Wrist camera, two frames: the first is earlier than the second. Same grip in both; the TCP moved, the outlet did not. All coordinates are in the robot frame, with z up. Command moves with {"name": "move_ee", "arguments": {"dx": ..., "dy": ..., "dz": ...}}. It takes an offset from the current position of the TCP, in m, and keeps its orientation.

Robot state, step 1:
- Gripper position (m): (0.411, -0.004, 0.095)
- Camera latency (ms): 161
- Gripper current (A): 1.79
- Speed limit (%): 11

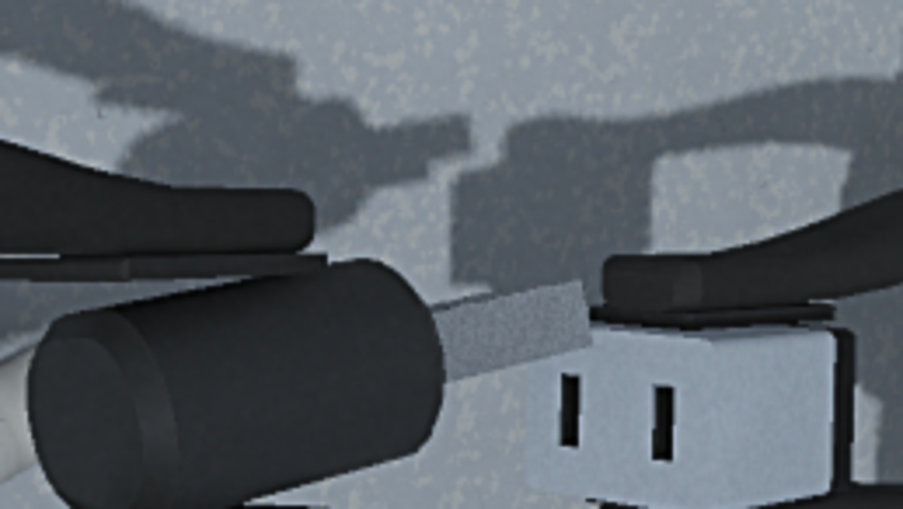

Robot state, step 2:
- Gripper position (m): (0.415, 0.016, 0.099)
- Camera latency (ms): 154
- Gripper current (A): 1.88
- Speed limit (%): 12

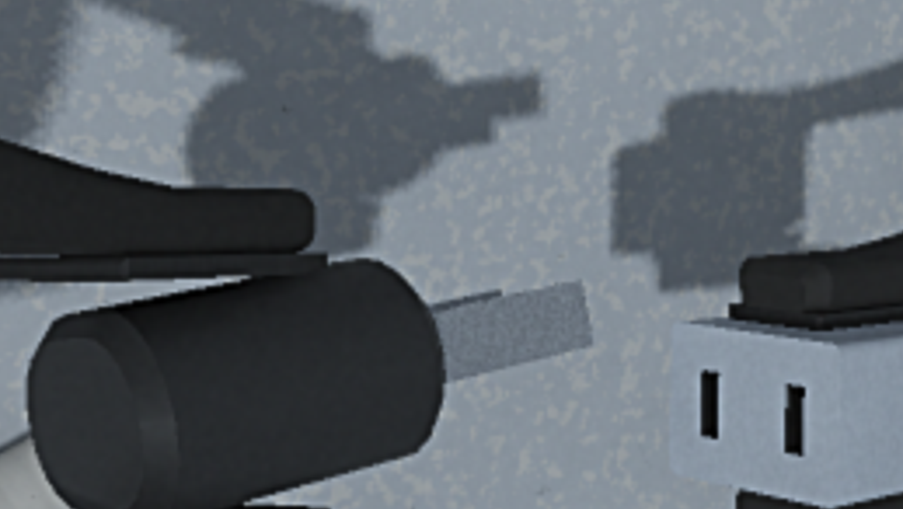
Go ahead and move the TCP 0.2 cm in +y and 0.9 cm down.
{"name": "move_ee", "arguments": {"dx": 0.000, "dy": 0.002, "dz": -0.009}}

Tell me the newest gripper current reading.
1.88 A

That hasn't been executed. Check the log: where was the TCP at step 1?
(0.411, -0.004, 0.095)
